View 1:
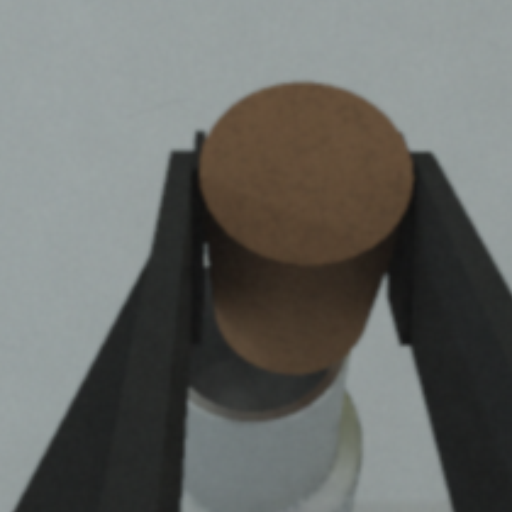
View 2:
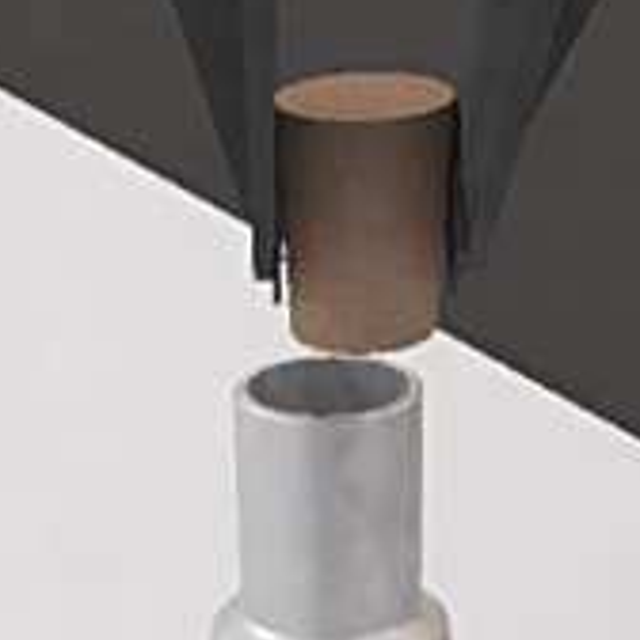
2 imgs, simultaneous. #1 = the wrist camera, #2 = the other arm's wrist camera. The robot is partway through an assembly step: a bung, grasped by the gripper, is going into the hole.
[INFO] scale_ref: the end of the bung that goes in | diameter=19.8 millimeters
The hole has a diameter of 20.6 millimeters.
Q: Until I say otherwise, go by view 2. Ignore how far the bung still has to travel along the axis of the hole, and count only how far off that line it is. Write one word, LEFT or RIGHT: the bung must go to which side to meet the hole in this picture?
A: LEFT
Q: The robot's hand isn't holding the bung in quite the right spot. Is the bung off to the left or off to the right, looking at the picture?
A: It's off to the right.
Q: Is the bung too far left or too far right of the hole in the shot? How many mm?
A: Right, 4.4 mm
